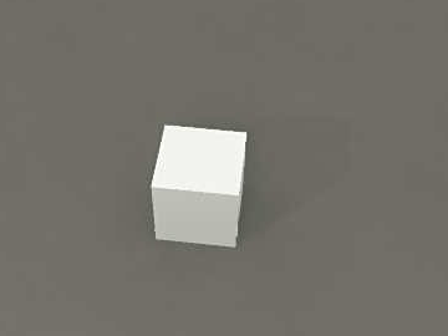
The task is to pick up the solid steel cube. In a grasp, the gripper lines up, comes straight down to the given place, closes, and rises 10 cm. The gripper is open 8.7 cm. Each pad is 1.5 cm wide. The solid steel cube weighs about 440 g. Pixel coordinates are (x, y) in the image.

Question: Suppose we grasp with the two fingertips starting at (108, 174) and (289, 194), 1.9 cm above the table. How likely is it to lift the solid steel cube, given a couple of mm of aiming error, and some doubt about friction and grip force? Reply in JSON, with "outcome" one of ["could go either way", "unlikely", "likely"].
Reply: {"outcome": "likely"}
